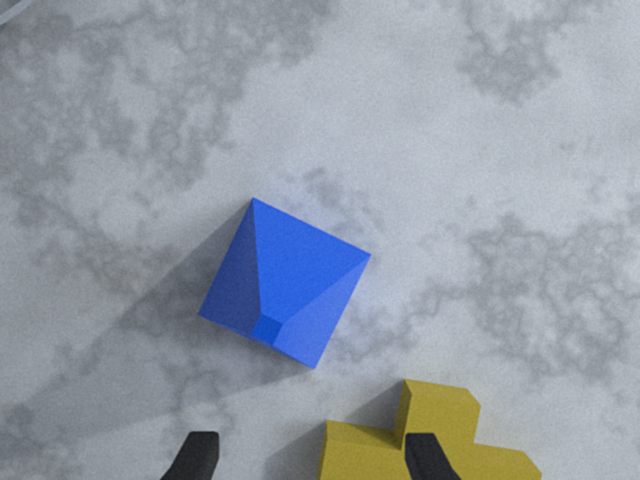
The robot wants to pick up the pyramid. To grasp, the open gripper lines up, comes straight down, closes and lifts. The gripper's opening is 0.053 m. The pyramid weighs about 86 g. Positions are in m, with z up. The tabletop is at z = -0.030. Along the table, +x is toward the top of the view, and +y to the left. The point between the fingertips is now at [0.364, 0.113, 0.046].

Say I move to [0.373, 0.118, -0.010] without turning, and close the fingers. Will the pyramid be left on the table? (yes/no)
yes

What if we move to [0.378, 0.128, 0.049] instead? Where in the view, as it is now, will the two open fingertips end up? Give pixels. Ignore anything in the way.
[161, 405] and [351, 407]
